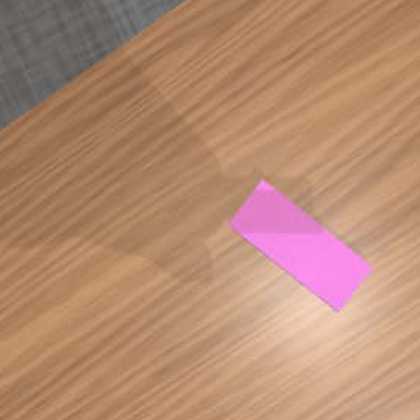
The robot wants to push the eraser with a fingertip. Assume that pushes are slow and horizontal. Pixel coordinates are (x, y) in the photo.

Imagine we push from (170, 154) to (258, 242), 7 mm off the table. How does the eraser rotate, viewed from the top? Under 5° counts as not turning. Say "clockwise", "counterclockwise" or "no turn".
counterclockwise
